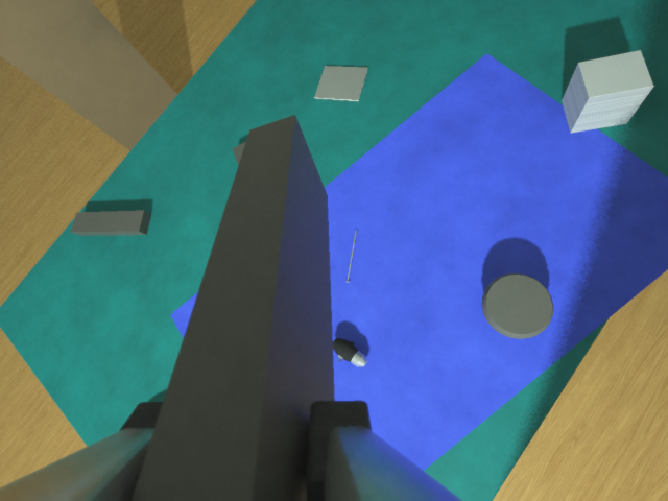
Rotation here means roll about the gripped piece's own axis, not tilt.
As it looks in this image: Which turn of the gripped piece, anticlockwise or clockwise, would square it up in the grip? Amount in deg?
Clockwise, 19°
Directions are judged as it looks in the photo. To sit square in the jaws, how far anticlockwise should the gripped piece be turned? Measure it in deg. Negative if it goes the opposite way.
-19
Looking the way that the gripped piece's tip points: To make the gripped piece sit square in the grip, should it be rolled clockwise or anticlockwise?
Clockwise
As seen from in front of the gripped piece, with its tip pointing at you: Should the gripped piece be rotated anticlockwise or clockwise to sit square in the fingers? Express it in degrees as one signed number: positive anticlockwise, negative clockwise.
19
